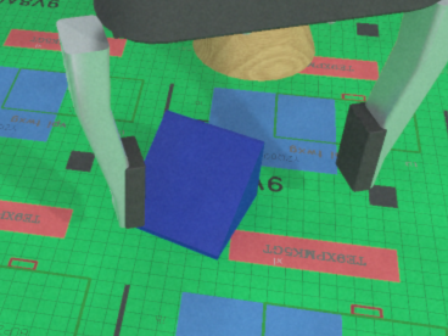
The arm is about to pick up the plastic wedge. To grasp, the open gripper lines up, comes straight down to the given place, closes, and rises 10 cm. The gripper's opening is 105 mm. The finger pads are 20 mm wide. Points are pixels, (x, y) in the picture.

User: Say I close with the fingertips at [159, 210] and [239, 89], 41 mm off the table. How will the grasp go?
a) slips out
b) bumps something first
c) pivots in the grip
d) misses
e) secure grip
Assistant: d
